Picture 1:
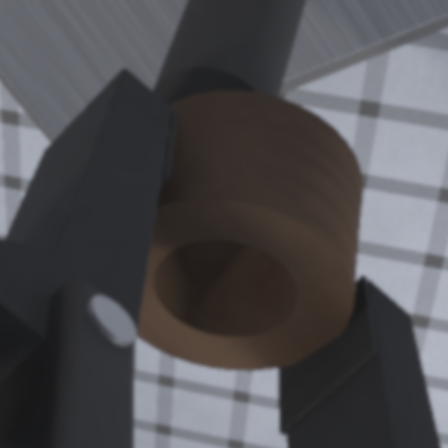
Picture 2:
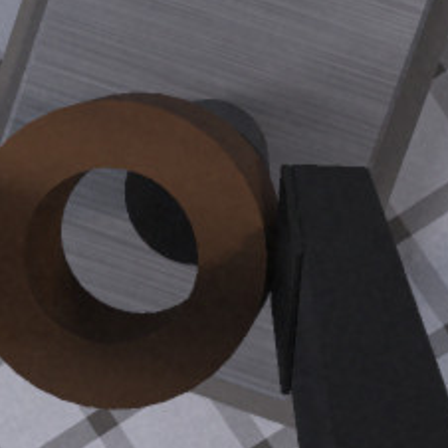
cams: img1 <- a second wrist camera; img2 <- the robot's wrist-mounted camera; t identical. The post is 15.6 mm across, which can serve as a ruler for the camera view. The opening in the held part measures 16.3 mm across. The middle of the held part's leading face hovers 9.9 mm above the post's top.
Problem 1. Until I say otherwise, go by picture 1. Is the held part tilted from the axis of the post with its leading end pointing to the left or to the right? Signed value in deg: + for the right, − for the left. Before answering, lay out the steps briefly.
Leading end at (243, 179)
10 mm back along its center line: (233, 239)
If it were straight, that would be at (226, 234)
The difference has a component of 7.6 px to the right
At about 8.65 px/mm, that's 7.6 / 8.65 = 0.9 mm
Its tail end leans asin(0.9 / 10) = 5° that way, so its leading end points to the left
=> -5
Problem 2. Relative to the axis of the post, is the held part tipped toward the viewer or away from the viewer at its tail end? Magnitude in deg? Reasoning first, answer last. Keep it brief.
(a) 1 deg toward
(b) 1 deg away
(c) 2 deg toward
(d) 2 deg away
If it were straight, the held part would be seen about 42° from end-on
It's seen about 44° from end-on
Its tail end leans 44 - 42 = 2° away from the viewer, so its leading end points toward the viewer
=> d
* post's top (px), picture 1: (208, 117)
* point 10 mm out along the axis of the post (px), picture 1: (191, 167)
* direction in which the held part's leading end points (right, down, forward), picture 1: [0.17, -0.71, 0.69]
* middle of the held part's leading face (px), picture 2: (140, 233)
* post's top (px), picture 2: (197, 192)
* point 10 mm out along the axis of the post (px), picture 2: (194, 202)
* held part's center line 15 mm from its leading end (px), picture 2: (114, 252)
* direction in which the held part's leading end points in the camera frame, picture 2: [0.24, -0.10, 0.97]
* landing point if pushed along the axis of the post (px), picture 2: (145, 222)
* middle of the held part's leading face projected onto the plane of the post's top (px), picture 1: (258, 128)
